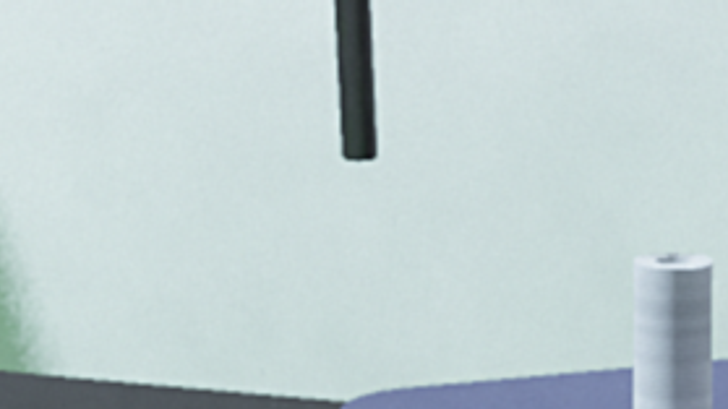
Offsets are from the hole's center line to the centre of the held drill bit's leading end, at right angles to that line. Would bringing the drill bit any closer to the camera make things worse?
No

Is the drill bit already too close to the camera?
No

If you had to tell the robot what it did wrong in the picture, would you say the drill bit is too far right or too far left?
I'd say it's too far left.

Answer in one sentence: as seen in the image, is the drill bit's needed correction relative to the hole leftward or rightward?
Its needed correction is rightward.
